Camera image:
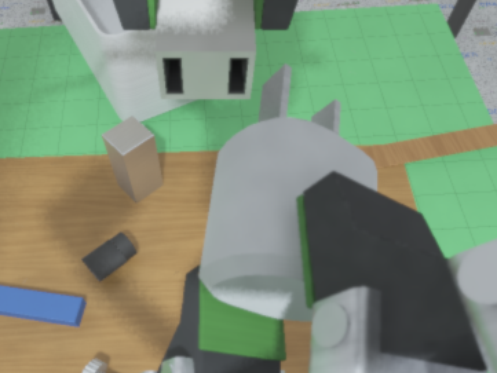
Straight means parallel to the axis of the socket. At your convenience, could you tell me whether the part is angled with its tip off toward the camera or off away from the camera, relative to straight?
Toward
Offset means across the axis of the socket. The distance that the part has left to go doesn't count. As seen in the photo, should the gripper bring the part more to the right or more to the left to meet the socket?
It should bring it more to the left.
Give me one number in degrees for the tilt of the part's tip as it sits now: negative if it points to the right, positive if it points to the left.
-9°
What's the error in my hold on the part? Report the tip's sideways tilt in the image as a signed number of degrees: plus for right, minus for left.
9°
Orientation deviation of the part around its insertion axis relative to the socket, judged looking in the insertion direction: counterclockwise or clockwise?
clockwise
